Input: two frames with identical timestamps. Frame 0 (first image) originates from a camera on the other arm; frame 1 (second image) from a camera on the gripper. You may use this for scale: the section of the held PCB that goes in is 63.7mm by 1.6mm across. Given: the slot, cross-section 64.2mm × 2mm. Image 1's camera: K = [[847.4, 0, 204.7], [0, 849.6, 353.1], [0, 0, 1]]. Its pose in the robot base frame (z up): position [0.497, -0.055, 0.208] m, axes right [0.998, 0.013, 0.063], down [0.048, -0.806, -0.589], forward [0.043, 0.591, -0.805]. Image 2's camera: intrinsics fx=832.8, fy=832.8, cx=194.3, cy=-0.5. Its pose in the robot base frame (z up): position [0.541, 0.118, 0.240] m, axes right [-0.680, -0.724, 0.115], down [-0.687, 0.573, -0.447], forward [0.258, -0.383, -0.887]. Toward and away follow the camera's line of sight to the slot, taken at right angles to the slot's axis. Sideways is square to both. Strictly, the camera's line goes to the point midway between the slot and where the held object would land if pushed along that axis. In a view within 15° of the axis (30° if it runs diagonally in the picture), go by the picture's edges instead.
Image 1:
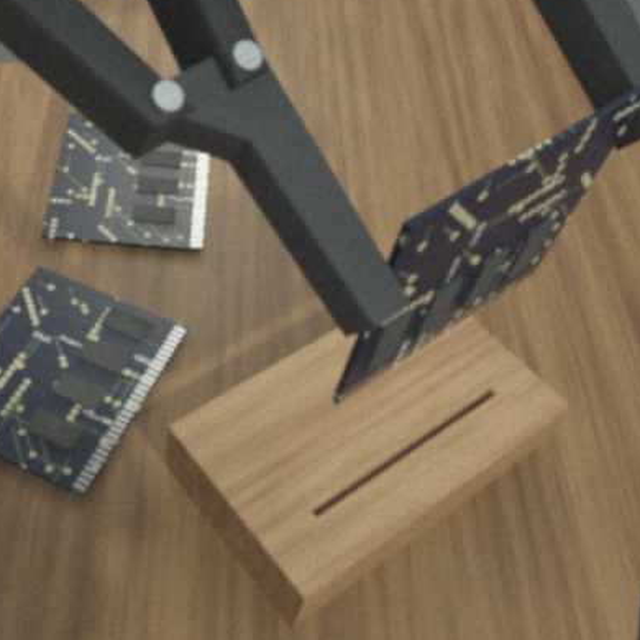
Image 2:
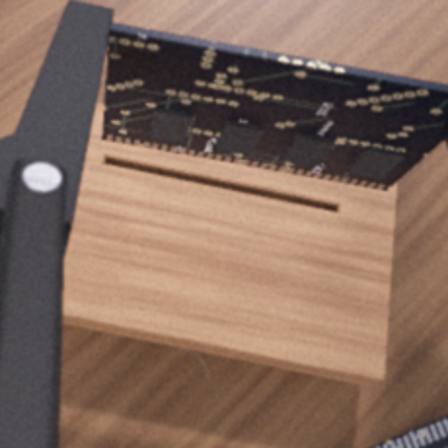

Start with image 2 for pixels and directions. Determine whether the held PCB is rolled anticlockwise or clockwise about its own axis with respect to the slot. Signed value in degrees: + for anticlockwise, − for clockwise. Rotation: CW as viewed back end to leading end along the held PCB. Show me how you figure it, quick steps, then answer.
Across its leading end, its midline runs from (107, 137) to (381, 187)
Matched to the slot, that would run from (108, 133) to (381, 191)
So it's rolled about 2° anticlockwise
Final answer: 2
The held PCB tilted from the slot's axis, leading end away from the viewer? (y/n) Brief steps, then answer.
Leading end at (245, 162)
50 mm back along its center line: (296, 69)
If it were straight, that would be at (295, 80)
The difference has a component of 10.1 px away from the viewer
At about 5.4 px/mm, that's 10.1 / 5.4 = 1.9 mm
Its back end leans asin(1.9 / 50) = 2° that way, so its leading end points toward the viewer
Final answer: No
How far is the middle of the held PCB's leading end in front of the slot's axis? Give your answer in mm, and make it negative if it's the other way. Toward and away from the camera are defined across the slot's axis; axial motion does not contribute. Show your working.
Image 2: leading end at (245, 162), slot at (222, 183)
Image 1: leading end at (438, 332), slot at (408, 448)
Let g be the gap along the axis, d the offset away from image 2's camera, and s the offset to the right in image 2
s ≈ 2.1 mm
In image 2 it looks 6.5 mm out along the axis: 0.29 g + 0.96 d - 0.02 s = 6.5
In image 1 it looks 25.6 mm out along the axis: 0.56 g - 0.58 d - 0.59 s = 25.6
Solving: g = 41.9 mm, d = -5.8 mm
Final answer: 5.8
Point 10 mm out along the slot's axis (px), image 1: (419, 427)
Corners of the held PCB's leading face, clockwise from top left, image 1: (334, 397), (525, 271), (530, 275), (339, 403)
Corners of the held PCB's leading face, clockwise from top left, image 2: (107, 134), (381, 183), (381, 190), (106, 141)
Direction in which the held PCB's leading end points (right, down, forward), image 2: [-0.12, 0.48, 0.87]
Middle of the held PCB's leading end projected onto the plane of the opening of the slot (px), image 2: (218, 205)
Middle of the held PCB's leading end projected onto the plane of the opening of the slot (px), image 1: (393, 431)
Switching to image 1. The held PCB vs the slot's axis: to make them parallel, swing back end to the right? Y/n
No
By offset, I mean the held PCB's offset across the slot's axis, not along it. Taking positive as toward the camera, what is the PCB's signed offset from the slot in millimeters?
-2.6 mm
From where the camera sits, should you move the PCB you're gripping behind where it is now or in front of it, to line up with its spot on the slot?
In front
